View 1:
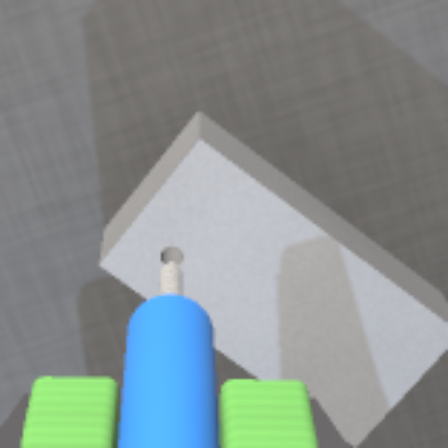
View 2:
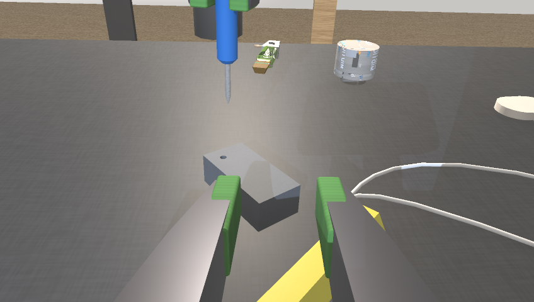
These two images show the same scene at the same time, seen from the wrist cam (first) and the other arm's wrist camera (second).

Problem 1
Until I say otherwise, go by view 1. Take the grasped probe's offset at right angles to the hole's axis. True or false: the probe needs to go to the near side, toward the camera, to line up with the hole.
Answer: False
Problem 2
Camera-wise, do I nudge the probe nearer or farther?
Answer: farther
